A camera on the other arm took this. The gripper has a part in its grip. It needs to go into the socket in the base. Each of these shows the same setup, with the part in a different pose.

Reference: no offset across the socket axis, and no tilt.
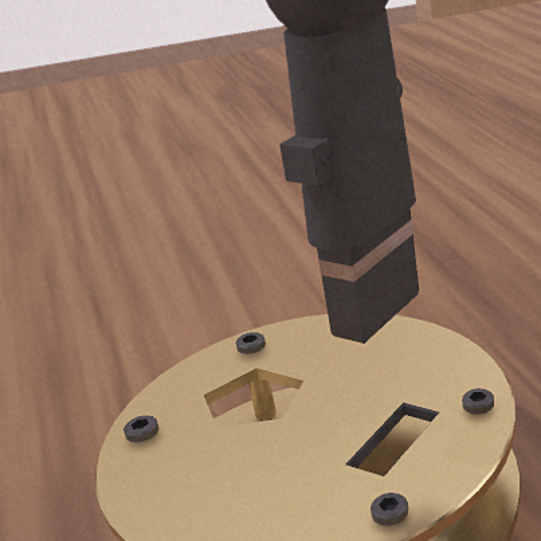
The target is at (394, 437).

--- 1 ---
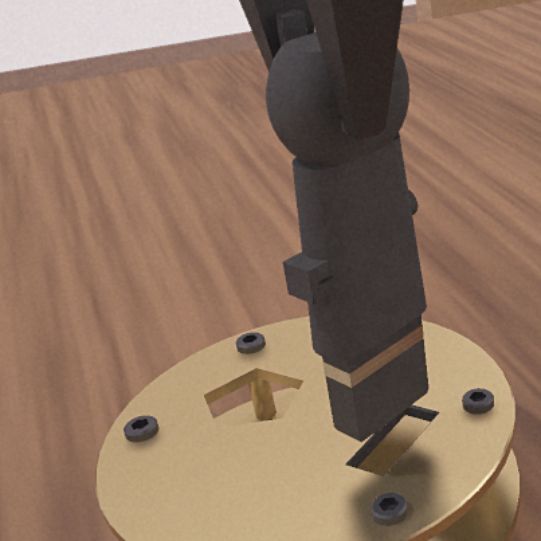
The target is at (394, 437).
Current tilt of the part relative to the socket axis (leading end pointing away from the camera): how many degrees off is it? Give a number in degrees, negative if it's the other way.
0
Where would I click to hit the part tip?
(383, 411)

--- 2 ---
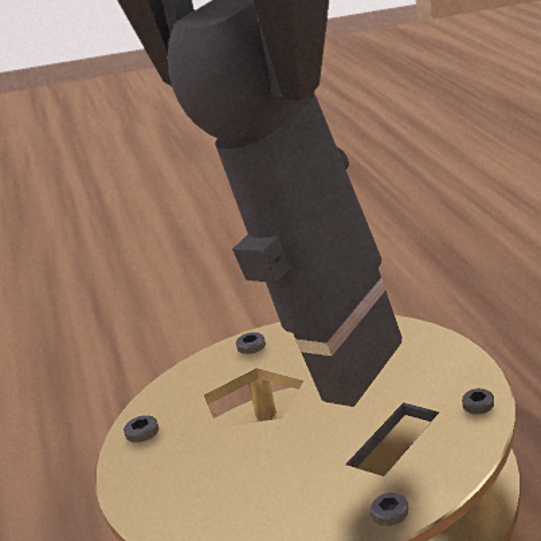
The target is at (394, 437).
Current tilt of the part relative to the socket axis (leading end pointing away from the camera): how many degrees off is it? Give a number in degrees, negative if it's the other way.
4
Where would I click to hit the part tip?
(364, 371)

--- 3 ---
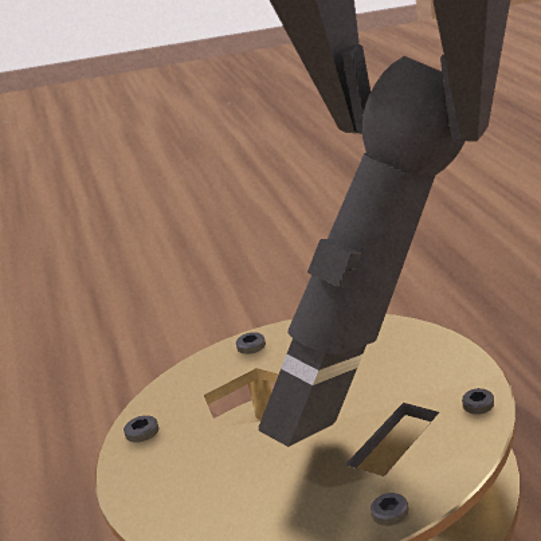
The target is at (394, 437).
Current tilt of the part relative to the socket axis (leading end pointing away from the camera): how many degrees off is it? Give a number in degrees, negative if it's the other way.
-11
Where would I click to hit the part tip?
(297, 427)

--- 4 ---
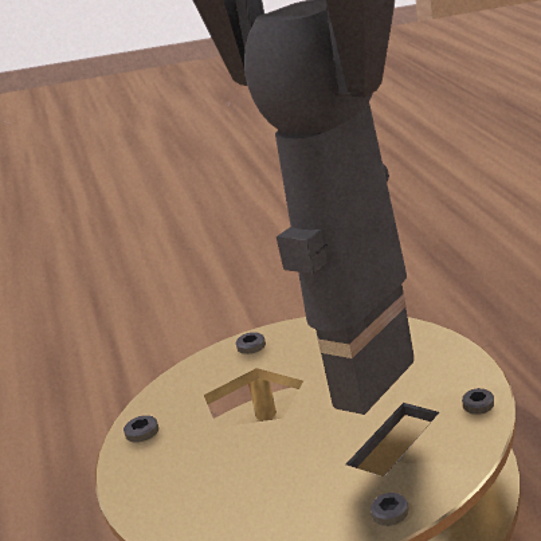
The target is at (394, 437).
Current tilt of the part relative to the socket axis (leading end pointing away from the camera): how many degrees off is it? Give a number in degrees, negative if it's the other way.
-2
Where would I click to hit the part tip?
(375, 385)

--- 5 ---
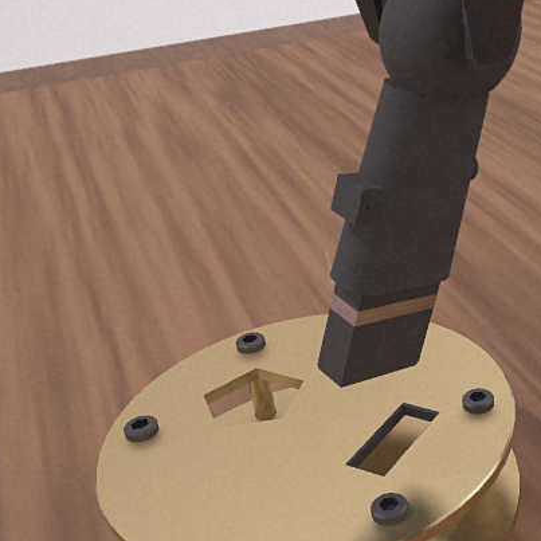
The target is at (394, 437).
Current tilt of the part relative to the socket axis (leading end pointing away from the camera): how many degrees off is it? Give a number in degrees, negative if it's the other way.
-1
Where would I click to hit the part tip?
(368, 367)

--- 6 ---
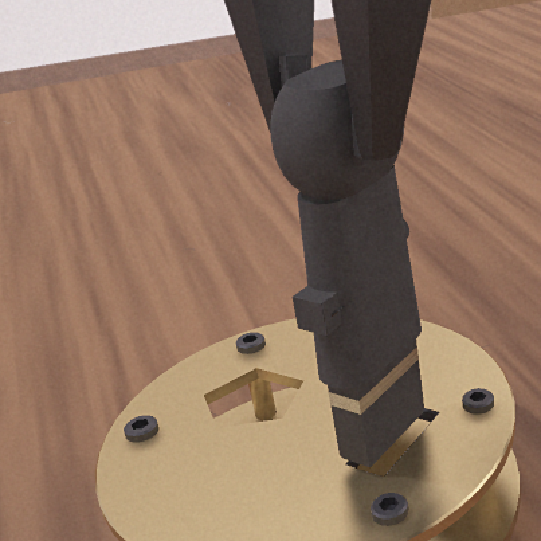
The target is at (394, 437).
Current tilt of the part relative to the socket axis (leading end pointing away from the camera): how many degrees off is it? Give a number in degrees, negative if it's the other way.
0
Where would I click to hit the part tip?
(383, 434)

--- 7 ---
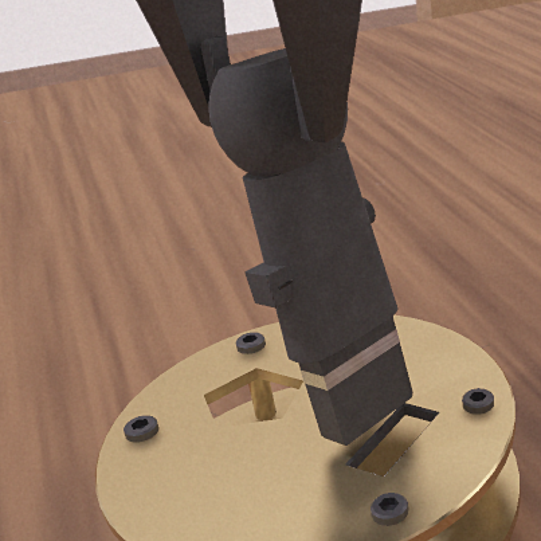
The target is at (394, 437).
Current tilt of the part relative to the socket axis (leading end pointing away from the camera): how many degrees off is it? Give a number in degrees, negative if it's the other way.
-7
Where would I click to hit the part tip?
(369, 417)
